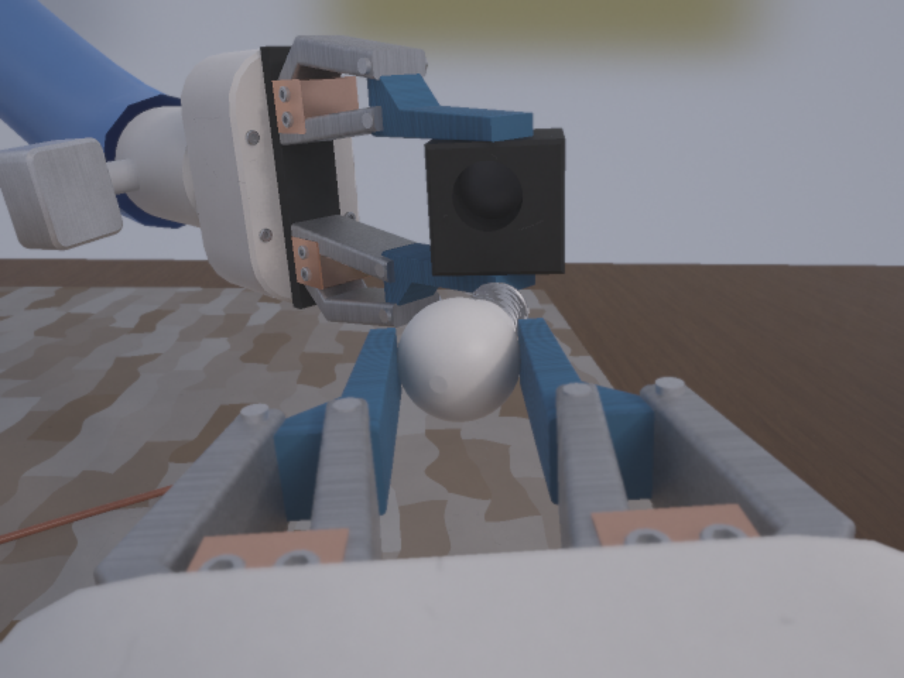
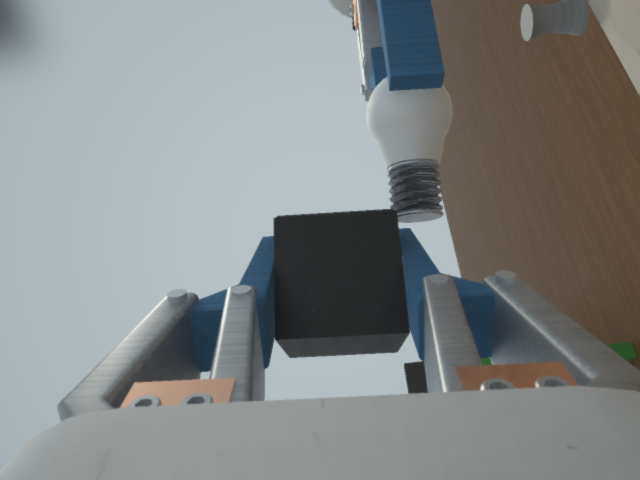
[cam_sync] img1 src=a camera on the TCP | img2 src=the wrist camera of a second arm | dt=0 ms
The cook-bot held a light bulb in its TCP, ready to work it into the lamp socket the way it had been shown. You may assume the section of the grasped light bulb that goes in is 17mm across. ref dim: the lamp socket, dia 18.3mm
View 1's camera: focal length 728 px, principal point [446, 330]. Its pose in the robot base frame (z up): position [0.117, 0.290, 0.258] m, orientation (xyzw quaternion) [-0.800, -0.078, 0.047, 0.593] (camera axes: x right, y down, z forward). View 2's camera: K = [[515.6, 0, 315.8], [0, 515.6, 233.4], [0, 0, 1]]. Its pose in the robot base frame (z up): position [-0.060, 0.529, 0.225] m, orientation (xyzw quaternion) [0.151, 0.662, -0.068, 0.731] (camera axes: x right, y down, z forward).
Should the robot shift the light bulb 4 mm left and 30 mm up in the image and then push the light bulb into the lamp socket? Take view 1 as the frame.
No. Tilt the light bulb's tail end 12° right, pivoting on its leading end. Then make that move, and slide it straight in.

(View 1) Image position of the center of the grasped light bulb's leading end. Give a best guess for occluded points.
[499, 311]

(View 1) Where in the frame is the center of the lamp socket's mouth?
[487, 196]

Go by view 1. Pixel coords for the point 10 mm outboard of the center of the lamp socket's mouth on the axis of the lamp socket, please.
[484, 203]

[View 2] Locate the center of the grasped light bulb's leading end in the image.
[417, 218]

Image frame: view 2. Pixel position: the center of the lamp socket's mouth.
[323, 231]

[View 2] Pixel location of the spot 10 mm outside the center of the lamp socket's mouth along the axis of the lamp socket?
[322, 202]

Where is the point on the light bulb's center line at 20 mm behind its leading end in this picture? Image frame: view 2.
[412, 157]

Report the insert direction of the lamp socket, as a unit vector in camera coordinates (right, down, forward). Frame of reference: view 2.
[0.04, 0.93, -0.36]

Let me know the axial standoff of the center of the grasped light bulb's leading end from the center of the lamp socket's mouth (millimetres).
4

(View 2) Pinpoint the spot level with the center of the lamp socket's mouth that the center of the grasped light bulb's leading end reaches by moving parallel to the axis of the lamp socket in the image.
[418, 228]

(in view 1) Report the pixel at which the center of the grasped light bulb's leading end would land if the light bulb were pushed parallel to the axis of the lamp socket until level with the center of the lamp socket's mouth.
[499, 307]

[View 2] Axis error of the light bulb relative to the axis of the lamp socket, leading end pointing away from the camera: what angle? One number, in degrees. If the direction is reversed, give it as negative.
11

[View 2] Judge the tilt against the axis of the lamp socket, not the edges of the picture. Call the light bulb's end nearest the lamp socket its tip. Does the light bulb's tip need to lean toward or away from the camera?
It needs to lean toward the camera.
